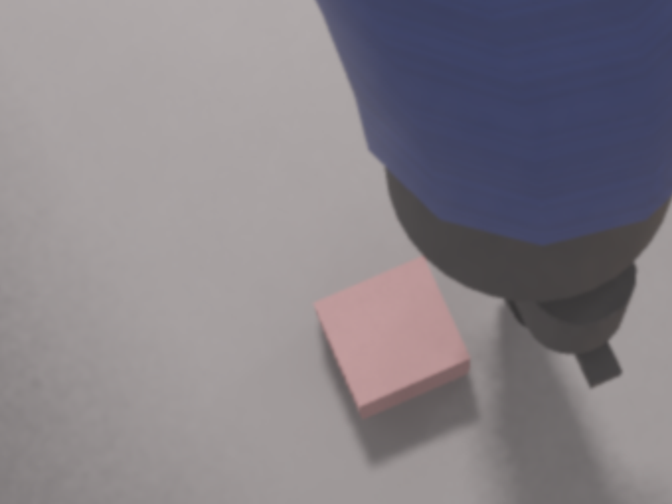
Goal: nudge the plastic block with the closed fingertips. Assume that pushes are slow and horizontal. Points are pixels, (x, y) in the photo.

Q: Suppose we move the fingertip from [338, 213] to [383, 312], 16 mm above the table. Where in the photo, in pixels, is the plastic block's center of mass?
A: [392, 338]

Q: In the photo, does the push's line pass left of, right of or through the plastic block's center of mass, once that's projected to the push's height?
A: Through it

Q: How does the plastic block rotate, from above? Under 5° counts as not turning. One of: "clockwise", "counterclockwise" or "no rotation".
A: no rotation
